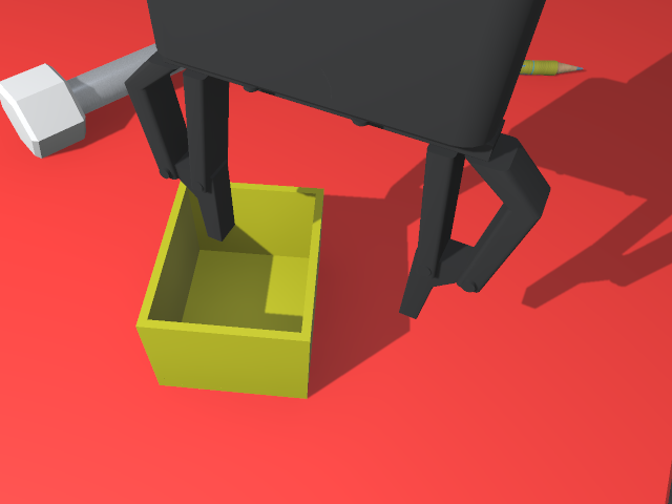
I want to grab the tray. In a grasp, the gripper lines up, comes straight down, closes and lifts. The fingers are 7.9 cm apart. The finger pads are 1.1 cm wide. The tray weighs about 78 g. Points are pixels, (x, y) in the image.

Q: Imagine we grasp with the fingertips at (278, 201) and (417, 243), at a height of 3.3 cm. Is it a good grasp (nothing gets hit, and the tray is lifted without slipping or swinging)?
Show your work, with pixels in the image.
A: Way in: clear.
The fingers overlap it by 2.2 cm from their tips.
They only catch its edge, so the first finger pushes it aside.
Answer: No
